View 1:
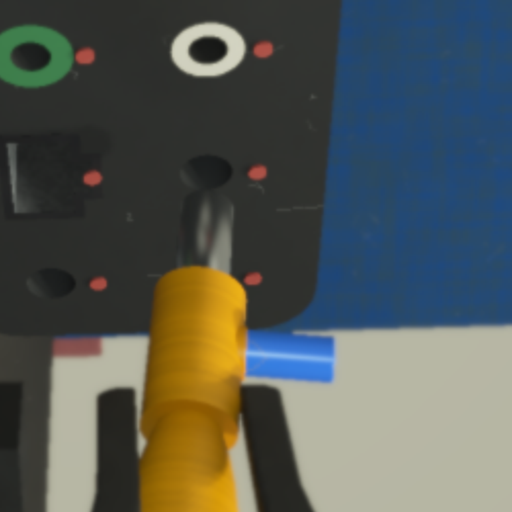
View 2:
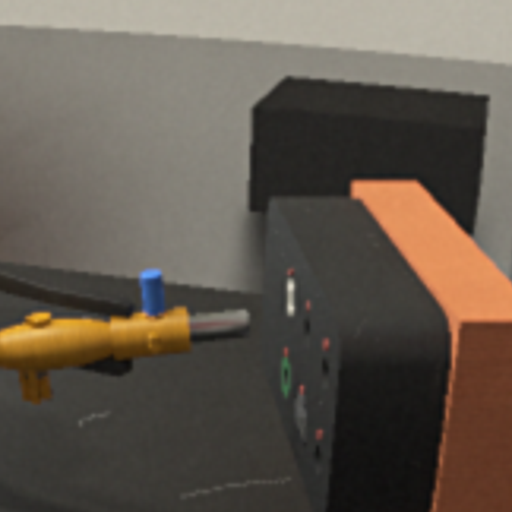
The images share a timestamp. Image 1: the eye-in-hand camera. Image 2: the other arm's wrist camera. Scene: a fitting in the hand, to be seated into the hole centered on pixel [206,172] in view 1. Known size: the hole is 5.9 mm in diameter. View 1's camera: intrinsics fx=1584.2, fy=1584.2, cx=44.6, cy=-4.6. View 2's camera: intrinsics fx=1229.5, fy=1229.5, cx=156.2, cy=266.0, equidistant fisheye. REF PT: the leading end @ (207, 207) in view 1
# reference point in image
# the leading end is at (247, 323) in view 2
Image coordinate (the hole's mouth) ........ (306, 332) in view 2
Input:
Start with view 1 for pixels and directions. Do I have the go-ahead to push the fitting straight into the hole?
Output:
Not yet. Tilt the fitting's back end 7.3° right and 2.9° away from the camera, pivoting on its leading end. Move the fitting 7 mm away from the camera. Then push it straight in.
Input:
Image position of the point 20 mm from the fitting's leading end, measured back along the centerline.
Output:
(194, 360)
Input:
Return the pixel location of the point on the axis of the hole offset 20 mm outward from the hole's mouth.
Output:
(219, 316)
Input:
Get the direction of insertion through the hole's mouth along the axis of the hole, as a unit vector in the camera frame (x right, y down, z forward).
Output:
[0.01, -0.67, 0.74]
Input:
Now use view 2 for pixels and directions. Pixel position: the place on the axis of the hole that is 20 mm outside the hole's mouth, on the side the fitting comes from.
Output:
(208, 333)
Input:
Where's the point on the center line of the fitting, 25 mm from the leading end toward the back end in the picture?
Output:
(127, 336)
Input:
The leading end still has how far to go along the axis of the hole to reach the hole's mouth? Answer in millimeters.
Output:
11 mm
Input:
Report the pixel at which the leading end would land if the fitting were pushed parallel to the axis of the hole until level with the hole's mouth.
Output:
(300, 322)
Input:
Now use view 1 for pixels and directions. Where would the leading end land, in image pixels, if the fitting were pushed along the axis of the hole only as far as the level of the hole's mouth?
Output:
(200, 130)
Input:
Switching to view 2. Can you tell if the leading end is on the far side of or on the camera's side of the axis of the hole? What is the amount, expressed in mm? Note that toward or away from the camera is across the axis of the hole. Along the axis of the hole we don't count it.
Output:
7 mm to the far side
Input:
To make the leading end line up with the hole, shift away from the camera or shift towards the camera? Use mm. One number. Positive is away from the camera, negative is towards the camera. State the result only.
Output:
-7
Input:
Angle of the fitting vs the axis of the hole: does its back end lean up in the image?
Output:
no
